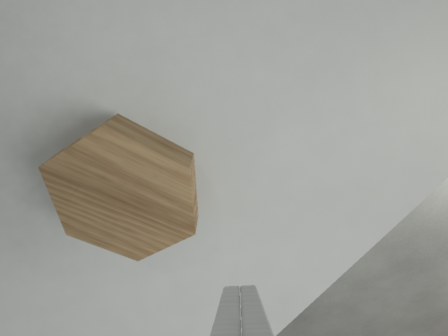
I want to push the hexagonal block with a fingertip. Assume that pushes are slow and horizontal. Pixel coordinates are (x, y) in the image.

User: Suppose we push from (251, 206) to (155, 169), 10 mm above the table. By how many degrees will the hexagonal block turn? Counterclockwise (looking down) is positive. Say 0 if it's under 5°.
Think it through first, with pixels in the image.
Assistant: In the image, it goes mostly left.
The center of mass is at (128, 194).
The push's line passes above the center of mass.
Pushing left, above the center of mass, turns it counterclockwise.
Answer: 18
